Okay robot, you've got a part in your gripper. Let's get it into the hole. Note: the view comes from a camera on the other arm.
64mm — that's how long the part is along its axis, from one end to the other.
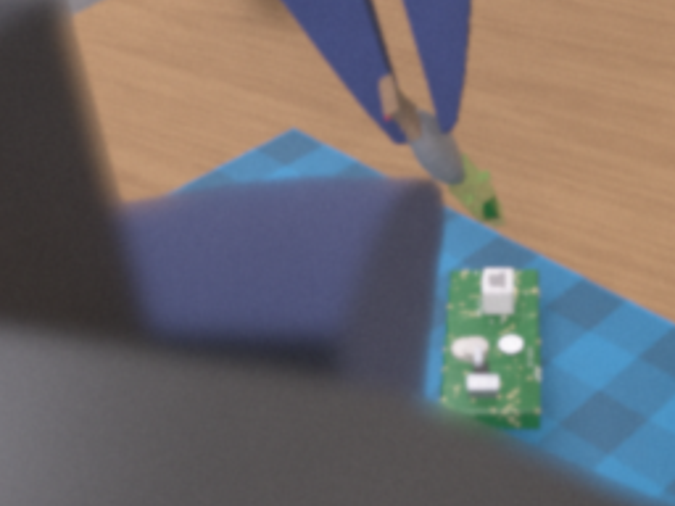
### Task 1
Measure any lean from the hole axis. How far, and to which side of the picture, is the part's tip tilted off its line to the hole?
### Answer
23° to the right

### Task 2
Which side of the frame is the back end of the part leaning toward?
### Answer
Left

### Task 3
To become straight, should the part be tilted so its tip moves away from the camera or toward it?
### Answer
It should be tilted so its tip moves toward the camera.

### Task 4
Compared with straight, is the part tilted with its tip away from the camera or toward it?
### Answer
It's tilted with its tip away from the camera.
